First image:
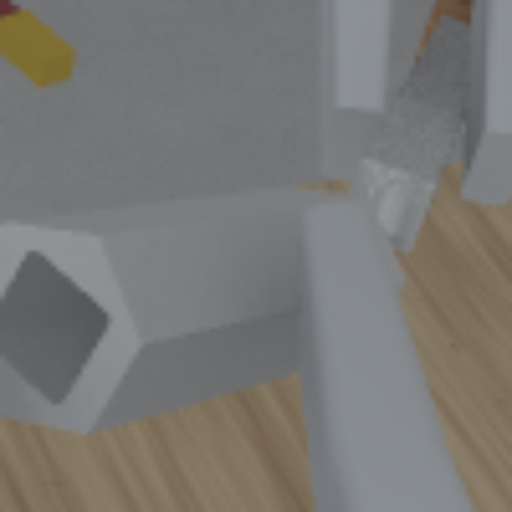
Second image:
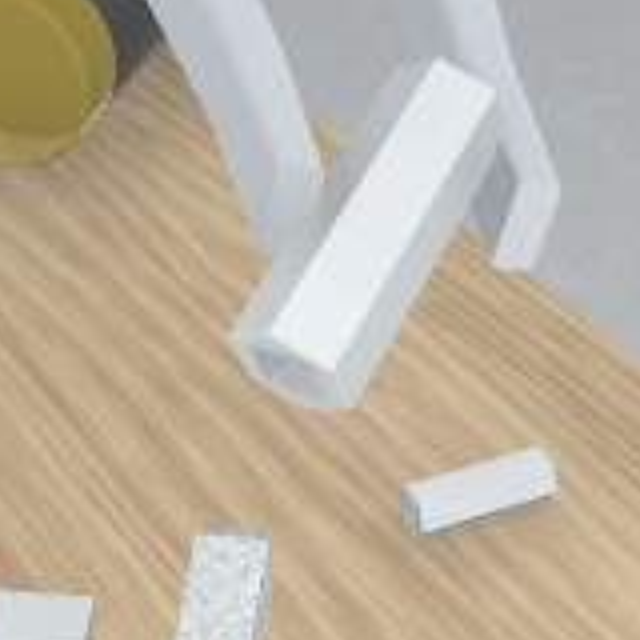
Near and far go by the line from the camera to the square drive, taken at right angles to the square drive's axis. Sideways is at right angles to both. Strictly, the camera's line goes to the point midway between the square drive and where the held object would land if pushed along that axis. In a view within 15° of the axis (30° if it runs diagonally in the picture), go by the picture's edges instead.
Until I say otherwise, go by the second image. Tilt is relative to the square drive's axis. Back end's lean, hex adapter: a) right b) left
a
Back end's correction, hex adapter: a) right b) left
b
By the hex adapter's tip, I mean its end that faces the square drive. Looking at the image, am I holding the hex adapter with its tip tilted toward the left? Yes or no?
Yes
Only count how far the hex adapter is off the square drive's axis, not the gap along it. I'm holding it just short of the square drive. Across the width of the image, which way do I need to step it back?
To the left.
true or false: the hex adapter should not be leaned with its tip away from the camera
true
